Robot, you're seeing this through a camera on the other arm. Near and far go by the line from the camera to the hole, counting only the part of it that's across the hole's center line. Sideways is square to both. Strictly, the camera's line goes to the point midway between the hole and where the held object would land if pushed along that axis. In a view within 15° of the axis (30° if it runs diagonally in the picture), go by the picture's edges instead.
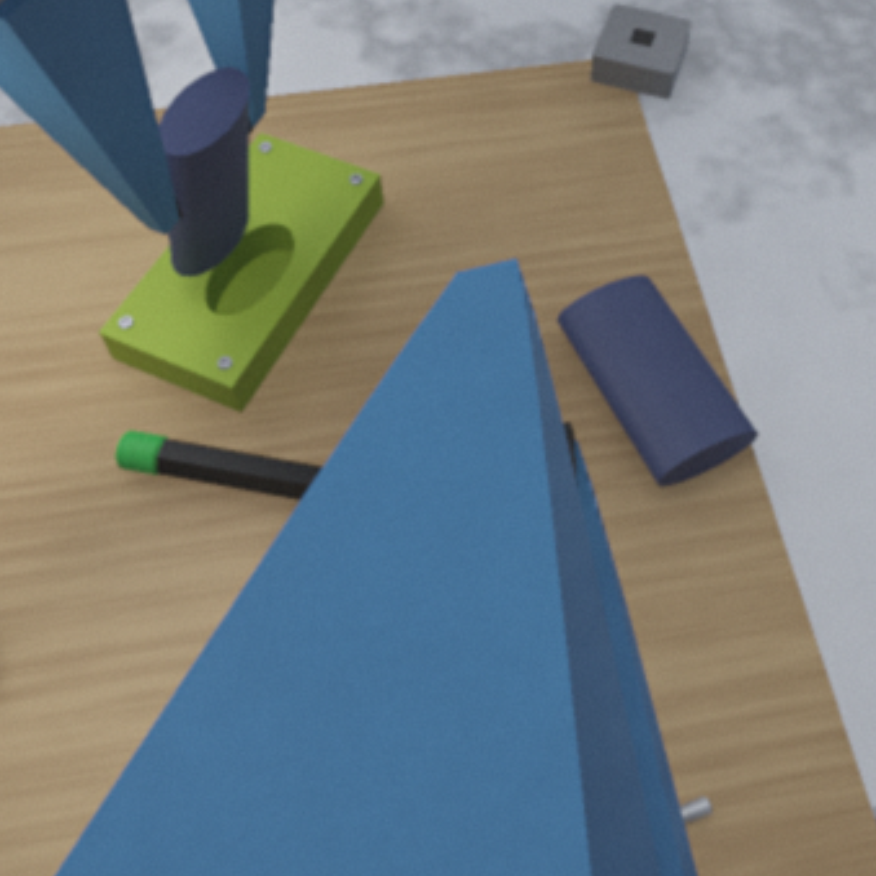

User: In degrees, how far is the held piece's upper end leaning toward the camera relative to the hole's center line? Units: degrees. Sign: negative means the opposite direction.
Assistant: 9
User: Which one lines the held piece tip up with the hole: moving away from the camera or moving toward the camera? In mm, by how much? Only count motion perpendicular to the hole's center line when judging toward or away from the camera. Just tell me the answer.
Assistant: toward, 8.4 mm
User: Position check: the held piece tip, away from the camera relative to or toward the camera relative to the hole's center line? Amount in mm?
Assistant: away, 8.4 mm
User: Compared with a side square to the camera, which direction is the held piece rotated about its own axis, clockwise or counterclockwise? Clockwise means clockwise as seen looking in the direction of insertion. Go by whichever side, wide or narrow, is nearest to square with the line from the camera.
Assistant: clockwise
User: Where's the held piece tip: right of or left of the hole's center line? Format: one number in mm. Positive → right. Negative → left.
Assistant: -7.6
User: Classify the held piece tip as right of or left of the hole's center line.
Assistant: left
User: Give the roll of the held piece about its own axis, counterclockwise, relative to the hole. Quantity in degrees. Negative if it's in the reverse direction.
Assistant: 0
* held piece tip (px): (211, 235)
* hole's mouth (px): (250, 268)
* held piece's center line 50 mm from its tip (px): (205, 128)
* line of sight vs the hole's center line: 39°
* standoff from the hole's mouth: 9.5 mm
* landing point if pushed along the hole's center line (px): (218, 255)
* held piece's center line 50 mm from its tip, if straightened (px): (168, 112)
